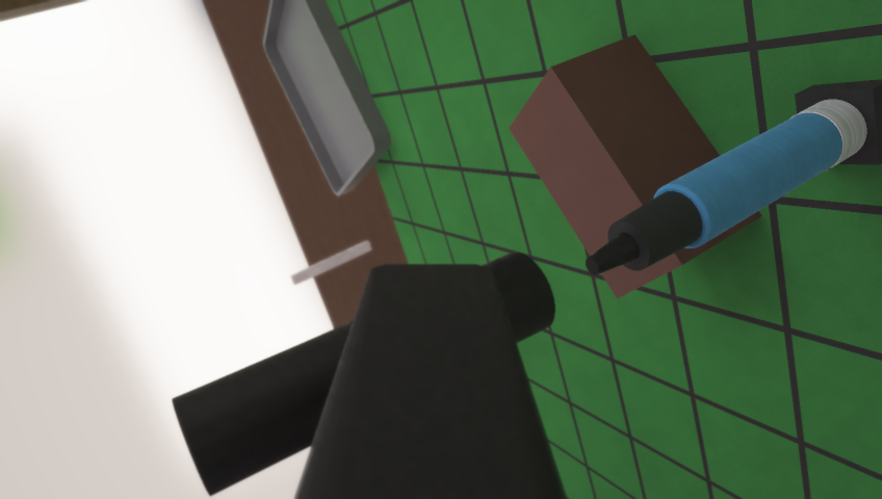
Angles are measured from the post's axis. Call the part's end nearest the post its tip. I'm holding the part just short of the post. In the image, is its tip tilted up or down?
Down
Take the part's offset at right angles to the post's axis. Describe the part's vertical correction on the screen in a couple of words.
Move it down
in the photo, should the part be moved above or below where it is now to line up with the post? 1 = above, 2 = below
2
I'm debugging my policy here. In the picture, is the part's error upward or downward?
Upward
